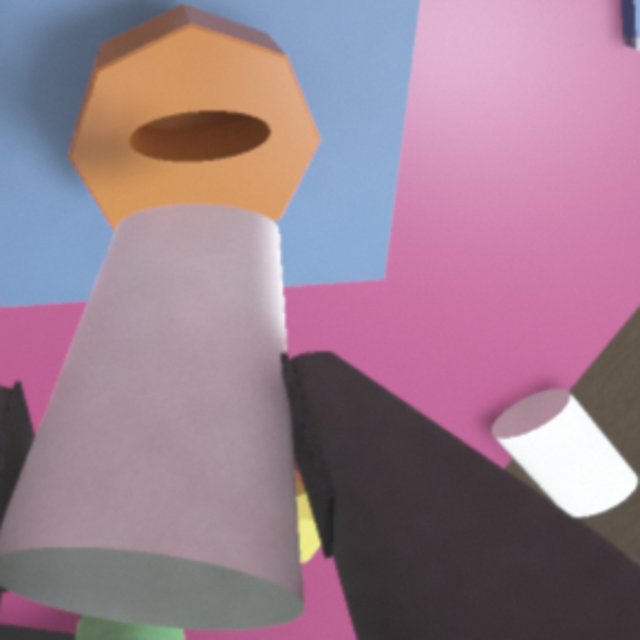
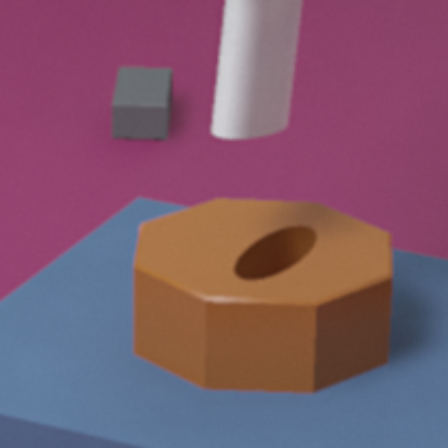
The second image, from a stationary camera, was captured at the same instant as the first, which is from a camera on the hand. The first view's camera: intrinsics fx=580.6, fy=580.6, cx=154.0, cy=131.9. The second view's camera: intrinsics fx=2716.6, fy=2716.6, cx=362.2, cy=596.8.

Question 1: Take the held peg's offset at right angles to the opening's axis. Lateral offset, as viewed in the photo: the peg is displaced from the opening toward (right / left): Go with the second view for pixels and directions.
Left
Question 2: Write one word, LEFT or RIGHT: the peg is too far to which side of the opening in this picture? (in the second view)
LEFT
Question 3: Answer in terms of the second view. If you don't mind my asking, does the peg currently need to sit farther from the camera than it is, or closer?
closer
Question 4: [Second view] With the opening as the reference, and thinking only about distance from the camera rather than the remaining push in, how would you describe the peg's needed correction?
Closer to the camera
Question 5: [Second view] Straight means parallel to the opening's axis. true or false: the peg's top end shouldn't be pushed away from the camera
true
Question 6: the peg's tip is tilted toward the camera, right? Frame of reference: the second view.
yes
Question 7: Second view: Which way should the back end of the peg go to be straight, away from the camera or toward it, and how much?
Toward the camera, 10 degrees.
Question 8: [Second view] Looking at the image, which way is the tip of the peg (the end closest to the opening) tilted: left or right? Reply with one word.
left
